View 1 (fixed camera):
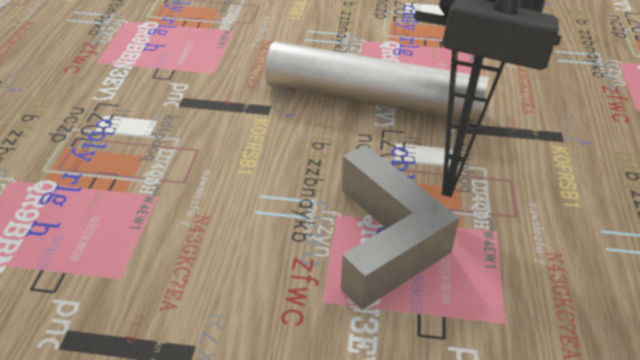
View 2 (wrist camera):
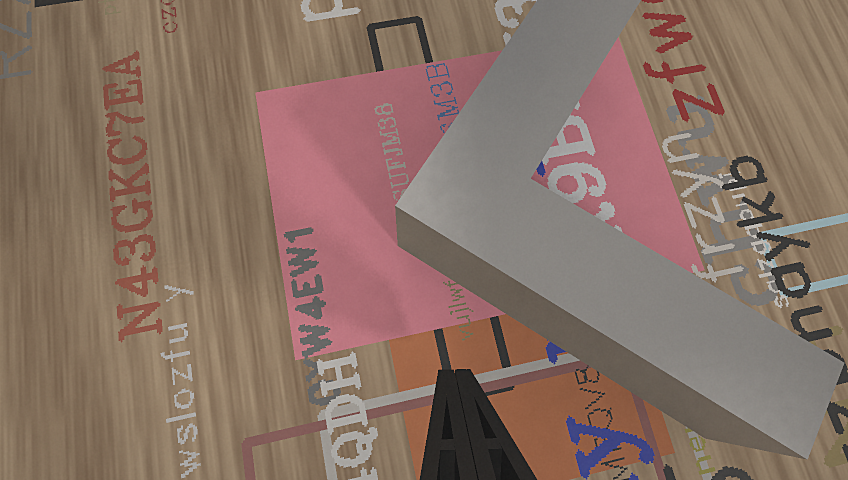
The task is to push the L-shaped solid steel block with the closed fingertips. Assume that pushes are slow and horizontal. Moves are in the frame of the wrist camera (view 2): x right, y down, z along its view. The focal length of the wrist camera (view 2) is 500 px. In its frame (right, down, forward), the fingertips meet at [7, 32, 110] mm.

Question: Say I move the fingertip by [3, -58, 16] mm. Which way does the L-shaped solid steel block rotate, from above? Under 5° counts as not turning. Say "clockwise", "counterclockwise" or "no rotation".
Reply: clockwise

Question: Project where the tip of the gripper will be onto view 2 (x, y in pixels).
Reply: [461, 139]

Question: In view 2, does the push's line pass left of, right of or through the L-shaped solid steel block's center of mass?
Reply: Left of it

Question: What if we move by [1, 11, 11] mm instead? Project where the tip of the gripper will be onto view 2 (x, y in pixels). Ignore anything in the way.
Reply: [453, 420]
